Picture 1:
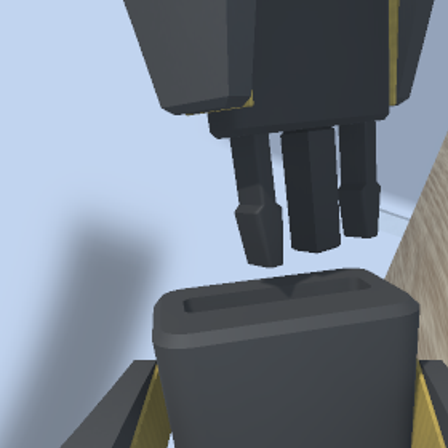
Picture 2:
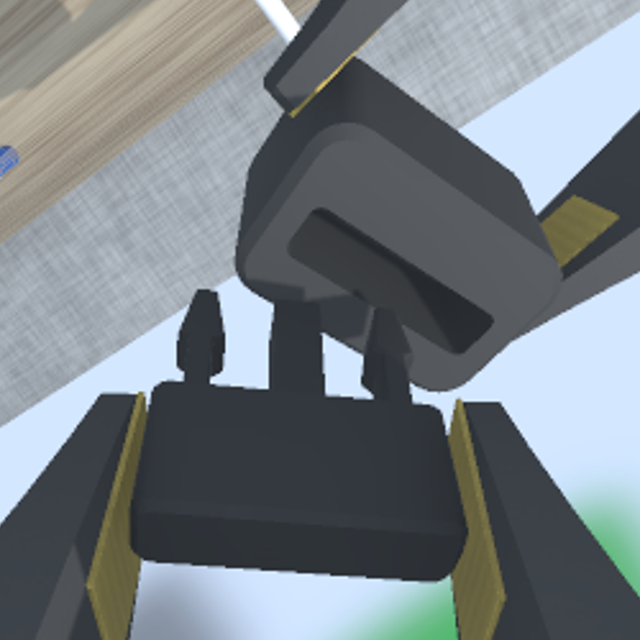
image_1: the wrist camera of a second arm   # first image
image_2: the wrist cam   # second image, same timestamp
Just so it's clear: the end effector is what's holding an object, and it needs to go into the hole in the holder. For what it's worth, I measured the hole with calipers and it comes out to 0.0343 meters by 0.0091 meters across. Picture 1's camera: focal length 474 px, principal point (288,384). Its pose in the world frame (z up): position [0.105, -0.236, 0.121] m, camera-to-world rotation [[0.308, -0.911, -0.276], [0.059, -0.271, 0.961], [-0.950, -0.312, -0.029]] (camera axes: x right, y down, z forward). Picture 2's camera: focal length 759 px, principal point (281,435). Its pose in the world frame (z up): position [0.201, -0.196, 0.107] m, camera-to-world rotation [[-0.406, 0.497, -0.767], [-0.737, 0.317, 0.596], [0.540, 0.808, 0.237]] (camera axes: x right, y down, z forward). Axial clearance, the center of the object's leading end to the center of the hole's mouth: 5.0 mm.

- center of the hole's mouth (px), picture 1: (277,293)
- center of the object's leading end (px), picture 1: (316,248)
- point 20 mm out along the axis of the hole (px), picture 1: (268,175)
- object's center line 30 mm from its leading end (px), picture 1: (302,74)
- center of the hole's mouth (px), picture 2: (393,286)
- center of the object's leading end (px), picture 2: (294,320)
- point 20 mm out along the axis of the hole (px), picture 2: (405,367)
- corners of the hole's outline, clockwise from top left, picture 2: (317,202), (498,319), (458,358), (281,251)
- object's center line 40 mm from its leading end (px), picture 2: (298,531)
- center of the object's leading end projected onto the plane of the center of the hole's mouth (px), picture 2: (294,302)
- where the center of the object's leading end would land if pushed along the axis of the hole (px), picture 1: (317,273)

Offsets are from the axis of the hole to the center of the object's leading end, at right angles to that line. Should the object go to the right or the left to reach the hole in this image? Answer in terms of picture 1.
The left

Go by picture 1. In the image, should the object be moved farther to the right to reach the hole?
No

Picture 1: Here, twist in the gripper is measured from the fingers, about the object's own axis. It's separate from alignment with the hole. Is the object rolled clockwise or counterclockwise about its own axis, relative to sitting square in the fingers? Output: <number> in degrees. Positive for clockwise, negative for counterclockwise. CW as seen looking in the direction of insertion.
7

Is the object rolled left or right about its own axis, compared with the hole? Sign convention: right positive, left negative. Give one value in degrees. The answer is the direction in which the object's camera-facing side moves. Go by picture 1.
26

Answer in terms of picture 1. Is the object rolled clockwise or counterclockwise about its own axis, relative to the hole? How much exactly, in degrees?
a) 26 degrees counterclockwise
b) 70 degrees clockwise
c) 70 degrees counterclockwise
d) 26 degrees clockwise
a

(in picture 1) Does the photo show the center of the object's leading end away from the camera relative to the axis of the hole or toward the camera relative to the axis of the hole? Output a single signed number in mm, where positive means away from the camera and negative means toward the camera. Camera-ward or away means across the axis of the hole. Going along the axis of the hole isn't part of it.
12.9

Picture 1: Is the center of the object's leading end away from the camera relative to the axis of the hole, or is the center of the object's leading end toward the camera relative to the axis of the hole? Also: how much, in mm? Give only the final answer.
away, 12.9 mm

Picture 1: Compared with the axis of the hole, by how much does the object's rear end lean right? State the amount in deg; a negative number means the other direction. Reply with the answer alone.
-2

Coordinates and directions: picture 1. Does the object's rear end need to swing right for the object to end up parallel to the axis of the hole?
yes
